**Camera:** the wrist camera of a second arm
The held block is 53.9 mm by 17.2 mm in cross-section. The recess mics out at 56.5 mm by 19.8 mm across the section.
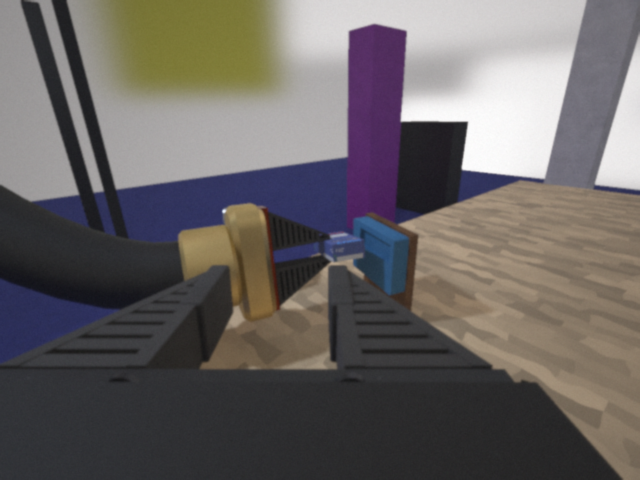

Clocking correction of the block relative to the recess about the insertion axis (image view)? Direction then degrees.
CW 10 deg

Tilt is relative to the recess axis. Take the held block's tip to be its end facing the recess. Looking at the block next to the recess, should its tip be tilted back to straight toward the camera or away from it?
Its tip should be tilted back away from the camera.

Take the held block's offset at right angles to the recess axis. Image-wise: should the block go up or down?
Down

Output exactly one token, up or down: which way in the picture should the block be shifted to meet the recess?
down

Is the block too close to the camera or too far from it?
Too far

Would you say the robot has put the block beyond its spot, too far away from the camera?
Yes

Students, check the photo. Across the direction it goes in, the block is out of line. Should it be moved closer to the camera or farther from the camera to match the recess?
Closer

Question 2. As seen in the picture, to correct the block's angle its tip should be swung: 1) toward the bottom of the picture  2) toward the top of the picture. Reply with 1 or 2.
2

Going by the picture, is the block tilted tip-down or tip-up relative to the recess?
tip-down

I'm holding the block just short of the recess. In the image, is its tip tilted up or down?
Down
